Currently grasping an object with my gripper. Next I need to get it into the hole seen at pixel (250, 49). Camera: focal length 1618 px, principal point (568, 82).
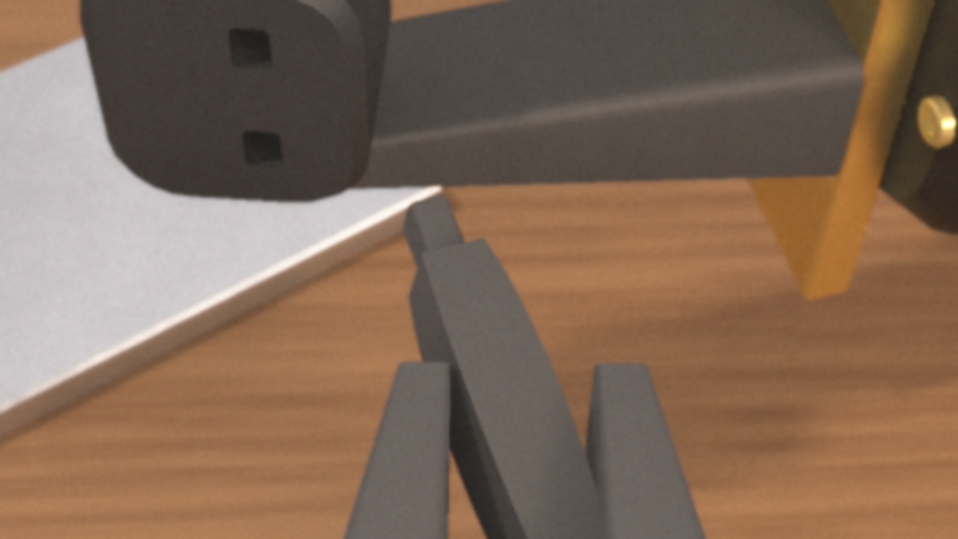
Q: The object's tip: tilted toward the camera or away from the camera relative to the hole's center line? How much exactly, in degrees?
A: toward, 9°

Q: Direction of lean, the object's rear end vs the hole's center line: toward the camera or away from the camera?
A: away

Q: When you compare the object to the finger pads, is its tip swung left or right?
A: left

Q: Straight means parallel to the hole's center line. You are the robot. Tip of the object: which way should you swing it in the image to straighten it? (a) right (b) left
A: a

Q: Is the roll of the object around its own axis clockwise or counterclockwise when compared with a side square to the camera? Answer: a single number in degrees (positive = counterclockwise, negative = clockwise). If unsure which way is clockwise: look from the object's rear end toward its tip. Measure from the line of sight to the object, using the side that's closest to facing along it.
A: -18

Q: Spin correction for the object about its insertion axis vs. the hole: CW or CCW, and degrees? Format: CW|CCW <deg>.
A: CCW 8
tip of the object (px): (423, 211)
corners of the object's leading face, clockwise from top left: (408, 201), (447, 192), (438, 220), (400, 230)
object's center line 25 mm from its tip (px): (544, 525)
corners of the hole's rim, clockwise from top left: (227, 27), (268, 30), (273, 70), (232, 68)
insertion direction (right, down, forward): [0.03, -0.72, 0.69]
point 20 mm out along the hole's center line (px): (203, 246)
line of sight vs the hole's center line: 47°
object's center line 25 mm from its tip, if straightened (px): (386, 516)
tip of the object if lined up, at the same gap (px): (215, 193)
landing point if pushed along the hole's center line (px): (441, 67)
